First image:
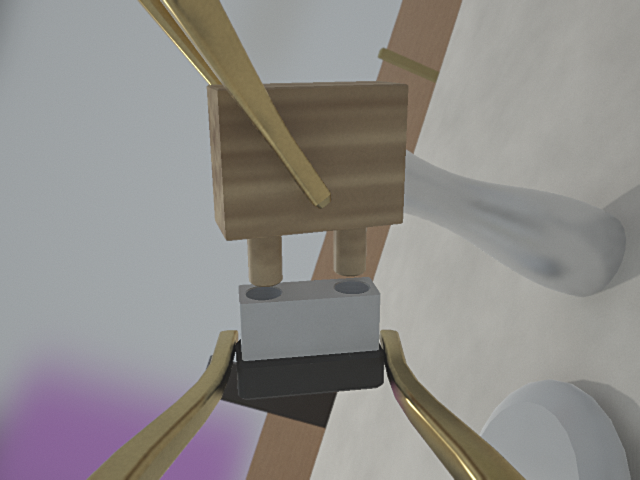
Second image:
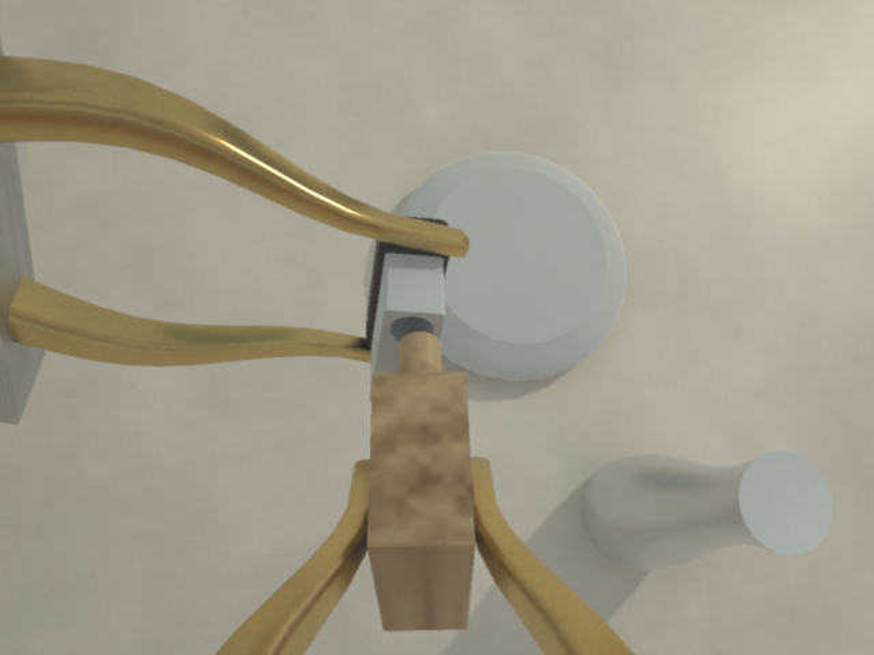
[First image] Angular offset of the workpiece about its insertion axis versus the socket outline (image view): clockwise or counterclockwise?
counterclockwise
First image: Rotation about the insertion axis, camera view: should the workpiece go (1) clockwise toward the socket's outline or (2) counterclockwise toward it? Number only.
1
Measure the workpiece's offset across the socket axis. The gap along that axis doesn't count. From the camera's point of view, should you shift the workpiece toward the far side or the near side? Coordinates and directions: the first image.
The near side
